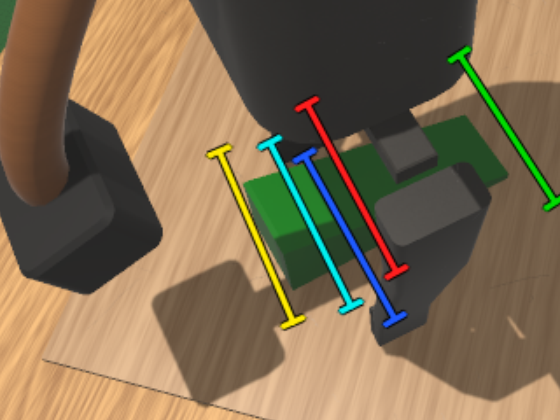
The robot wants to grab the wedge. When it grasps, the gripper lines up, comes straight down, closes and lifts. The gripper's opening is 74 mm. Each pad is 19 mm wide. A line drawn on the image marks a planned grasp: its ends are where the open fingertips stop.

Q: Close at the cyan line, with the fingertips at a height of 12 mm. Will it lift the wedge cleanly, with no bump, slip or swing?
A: Yes
